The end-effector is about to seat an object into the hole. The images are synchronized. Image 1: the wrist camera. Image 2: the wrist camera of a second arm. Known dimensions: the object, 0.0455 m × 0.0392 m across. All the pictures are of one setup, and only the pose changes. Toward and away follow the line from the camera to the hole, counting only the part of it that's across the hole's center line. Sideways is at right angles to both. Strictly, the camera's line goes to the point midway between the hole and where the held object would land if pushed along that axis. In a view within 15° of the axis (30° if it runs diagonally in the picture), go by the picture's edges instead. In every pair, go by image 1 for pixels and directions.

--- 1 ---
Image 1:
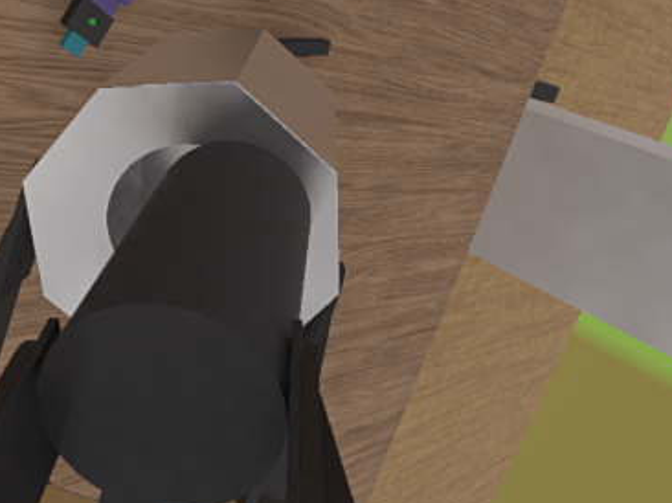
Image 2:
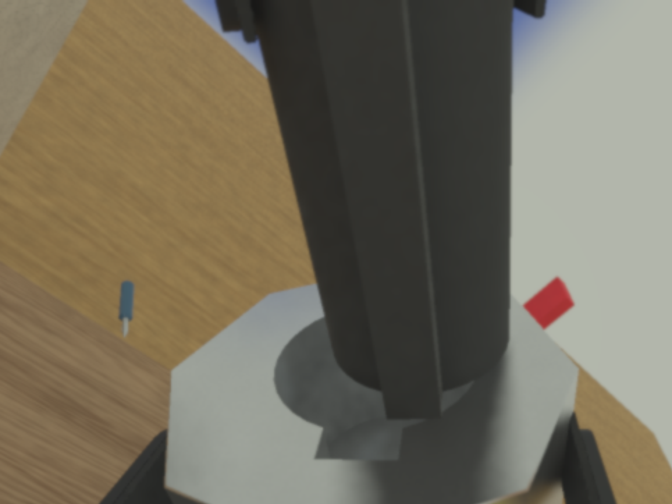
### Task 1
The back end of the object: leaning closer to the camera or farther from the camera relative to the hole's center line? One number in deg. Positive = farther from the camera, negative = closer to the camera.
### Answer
1.7

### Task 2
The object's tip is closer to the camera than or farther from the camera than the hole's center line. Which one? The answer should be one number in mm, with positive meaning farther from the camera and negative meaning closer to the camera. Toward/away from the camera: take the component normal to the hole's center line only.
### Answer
-7

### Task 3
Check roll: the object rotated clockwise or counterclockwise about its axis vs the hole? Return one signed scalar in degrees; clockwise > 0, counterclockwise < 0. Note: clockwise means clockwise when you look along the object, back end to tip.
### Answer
-1.3

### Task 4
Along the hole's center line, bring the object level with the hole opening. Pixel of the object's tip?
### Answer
(233, 214)

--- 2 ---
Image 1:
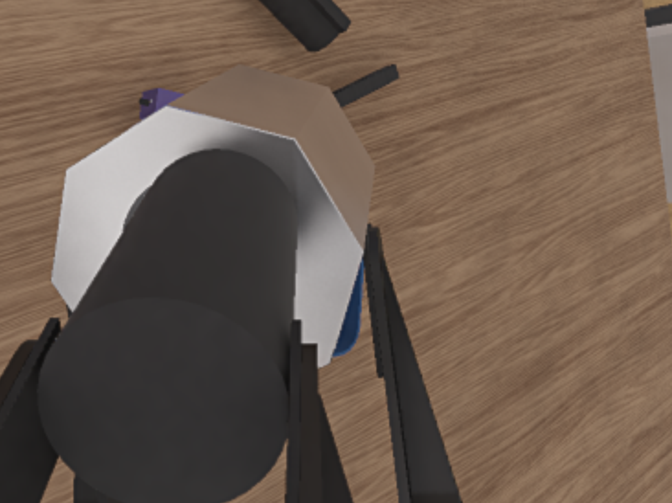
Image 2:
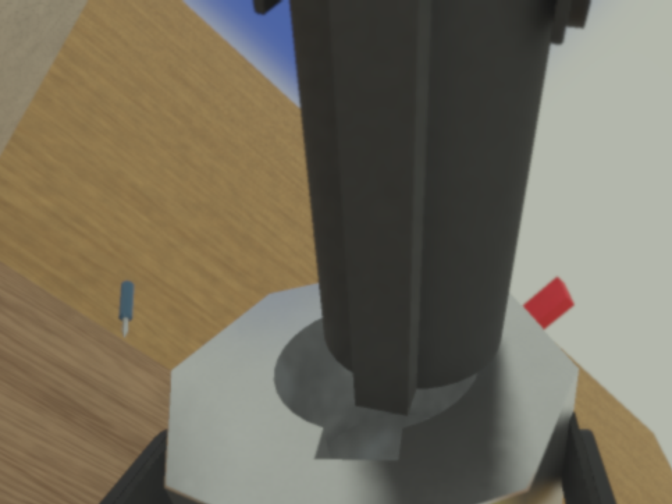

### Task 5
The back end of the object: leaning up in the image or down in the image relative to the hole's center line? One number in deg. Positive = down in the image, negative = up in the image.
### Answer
3.0

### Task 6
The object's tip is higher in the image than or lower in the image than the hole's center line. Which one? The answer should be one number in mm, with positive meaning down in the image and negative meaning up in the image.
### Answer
-9

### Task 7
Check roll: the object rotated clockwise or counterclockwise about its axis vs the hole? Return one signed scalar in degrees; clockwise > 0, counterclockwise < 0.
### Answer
8.7

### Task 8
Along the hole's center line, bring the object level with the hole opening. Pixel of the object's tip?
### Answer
(222, 220)

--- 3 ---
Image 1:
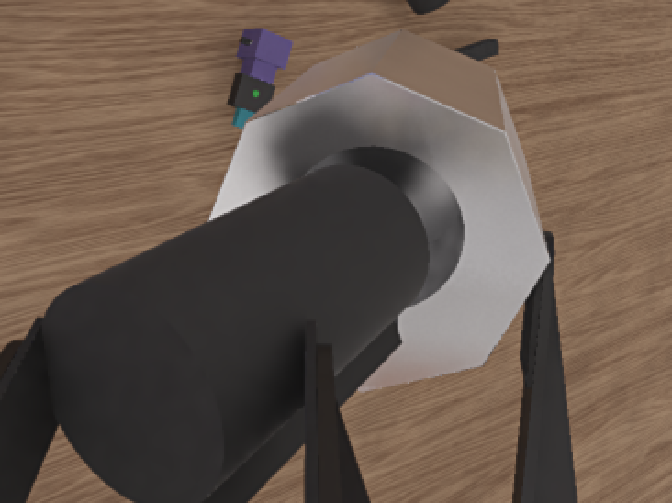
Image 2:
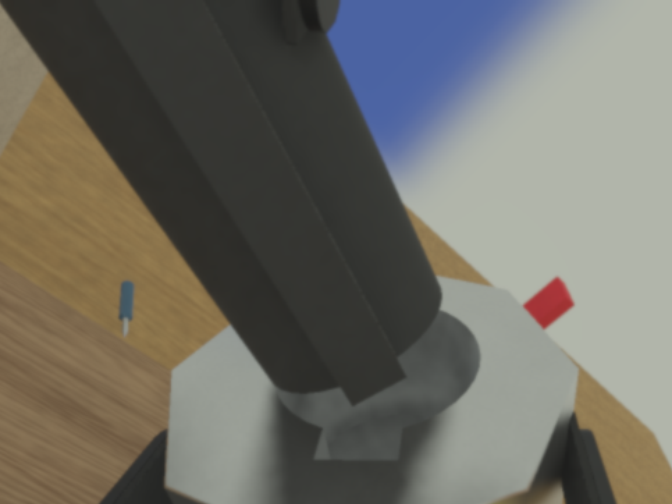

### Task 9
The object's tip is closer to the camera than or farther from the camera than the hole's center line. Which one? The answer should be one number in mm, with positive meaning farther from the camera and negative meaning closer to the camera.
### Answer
1

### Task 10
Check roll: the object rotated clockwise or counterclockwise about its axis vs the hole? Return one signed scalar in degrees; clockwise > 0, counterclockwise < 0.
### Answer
-22.0

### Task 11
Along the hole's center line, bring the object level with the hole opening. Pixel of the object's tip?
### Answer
(355, 231)

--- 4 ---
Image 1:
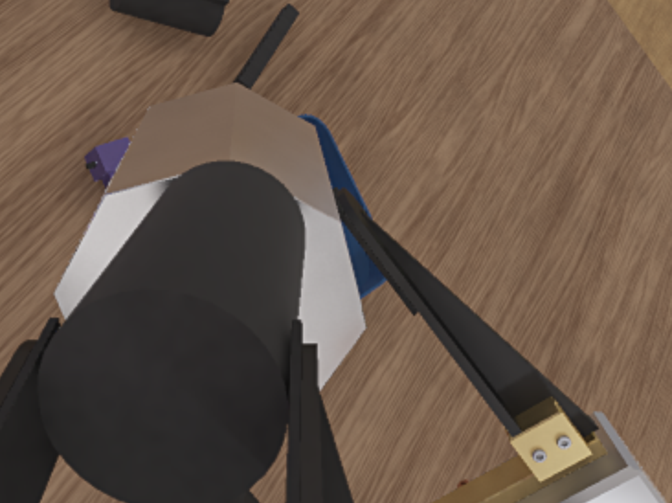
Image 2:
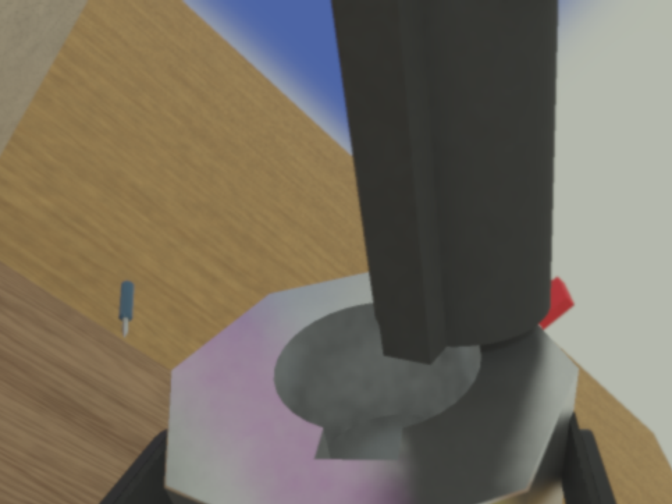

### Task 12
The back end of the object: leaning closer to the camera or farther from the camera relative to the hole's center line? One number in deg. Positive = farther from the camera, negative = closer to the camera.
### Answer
-4.2

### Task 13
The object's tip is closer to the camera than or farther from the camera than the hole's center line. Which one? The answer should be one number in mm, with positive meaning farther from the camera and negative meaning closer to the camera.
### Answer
-21

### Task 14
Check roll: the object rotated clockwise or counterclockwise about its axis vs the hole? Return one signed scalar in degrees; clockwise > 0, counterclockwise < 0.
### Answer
22.4

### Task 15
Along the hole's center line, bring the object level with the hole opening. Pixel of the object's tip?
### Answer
(228, 227)

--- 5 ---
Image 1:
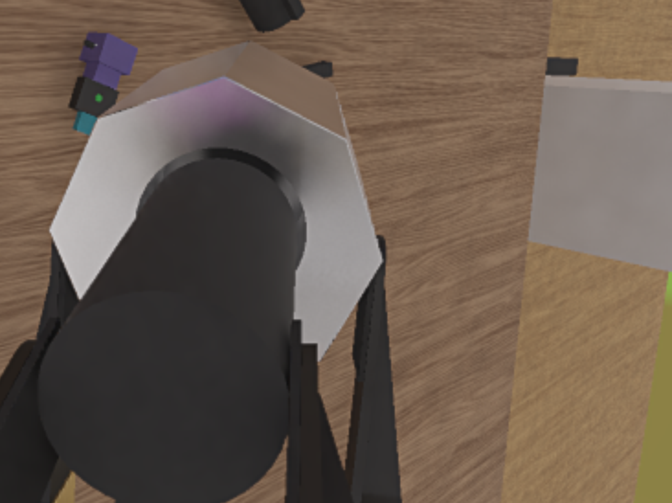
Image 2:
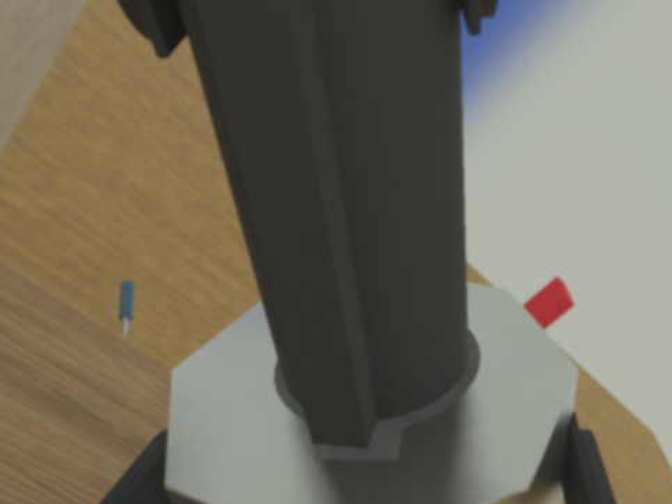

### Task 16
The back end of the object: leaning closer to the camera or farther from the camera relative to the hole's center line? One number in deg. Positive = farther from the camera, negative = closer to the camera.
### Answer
0.0

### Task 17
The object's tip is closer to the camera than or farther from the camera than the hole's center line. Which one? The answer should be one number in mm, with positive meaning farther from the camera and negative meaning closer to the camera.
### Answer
0

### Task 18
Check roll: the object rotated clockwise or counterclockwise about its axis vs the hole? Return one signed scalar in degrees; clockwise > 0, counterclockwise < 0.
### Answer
6.4

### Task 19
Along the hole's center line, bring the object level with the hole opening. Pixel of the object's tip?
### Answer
(219, 232)
